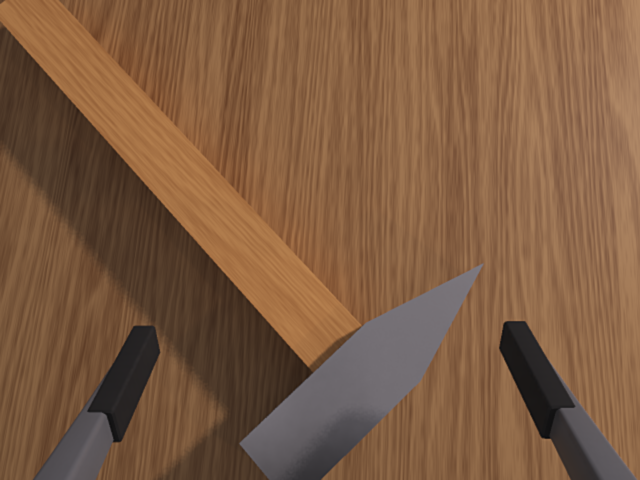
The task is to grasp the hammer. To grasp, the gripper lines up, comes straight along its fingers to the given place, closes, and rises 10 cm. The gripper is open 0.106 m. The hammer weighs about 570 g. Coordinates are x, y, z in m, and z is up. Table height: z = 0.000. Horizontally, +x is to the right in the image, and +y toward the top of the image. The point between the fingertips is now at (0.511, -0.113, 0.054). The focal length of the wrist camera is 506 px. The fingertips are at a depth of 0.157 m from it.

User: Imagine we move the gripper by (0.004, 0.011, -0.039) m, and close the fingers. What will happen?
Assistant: It slips out of the fingers as they lift.
